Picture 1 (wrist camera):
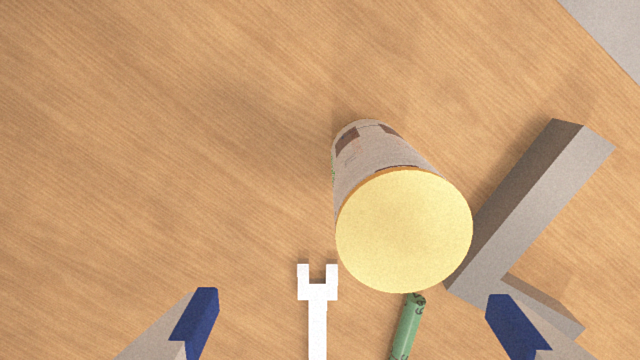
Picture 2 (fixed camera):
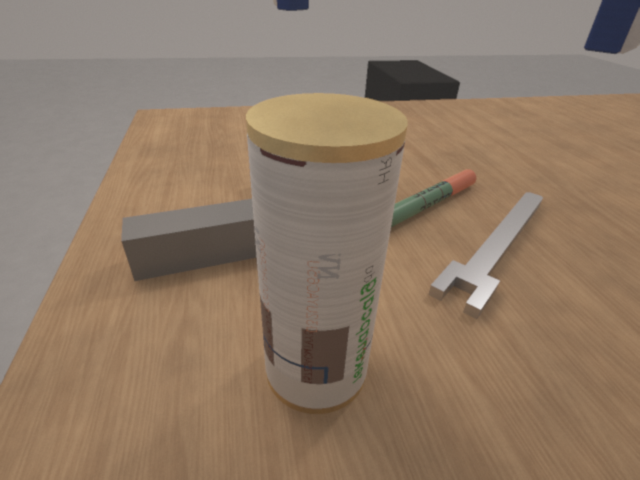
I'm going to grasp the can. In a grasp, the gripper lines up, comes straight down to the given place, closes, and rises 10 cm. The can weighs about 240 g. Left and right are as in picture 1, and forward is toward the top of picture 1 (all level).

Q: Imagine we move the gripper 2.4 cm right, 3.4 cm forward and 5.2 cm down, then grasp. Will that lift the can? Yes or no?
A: No

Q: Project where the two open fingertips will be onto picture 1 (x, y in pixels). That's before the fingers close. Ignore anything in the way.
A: (300, 158) and (500, 162)

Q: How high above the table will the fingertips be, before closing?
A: 11.0 cm

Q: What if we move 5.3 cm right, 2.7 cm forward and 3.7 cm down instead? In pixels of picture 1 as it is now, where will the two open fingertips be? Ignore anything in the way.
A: (373, 185) and (591, 190)

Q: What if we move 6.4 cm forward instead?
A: (197, 97) and (521, 103)

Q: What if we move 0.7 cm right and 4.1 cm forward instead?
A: (230, 180) and (531, 187)

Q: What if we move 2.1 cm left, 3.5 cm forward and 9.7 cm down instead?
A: (226, 134) and (380, 137)
